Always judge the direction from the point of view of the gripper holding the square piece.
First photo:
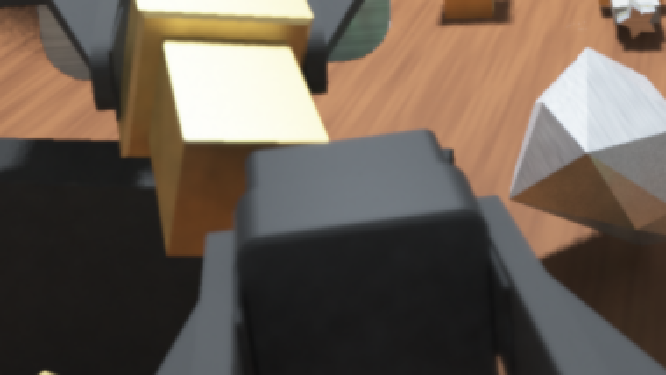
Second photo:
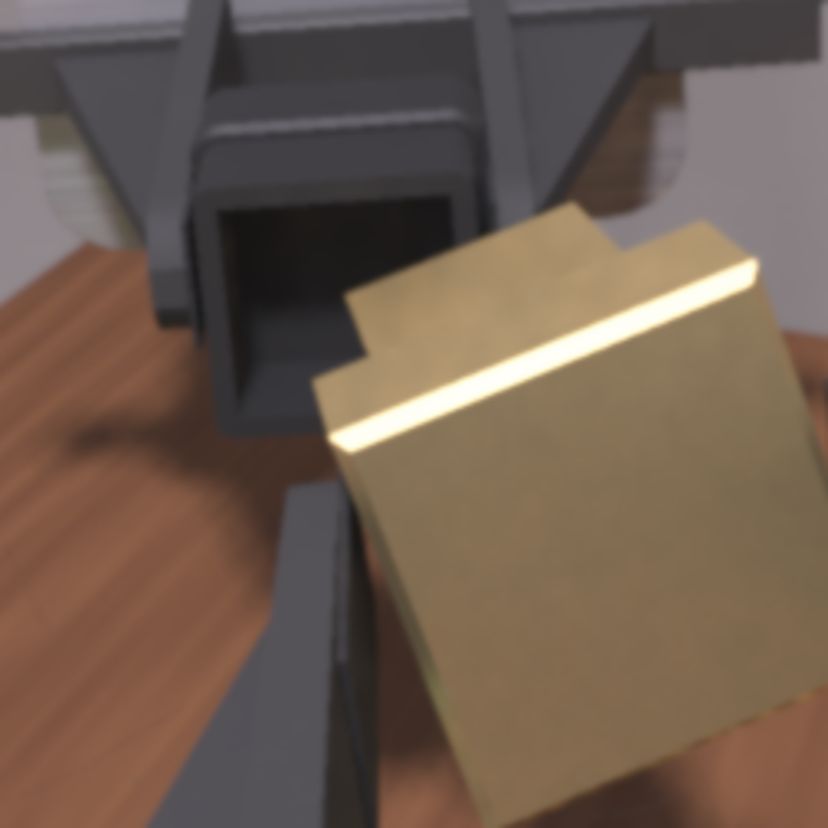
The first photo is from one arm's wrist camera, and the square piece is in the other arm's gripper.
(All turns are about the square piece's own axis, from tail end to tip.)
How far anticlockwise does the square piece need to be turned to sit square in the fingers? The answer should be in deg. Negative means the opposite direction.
-12
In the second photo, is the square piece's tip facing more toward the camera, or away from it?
away
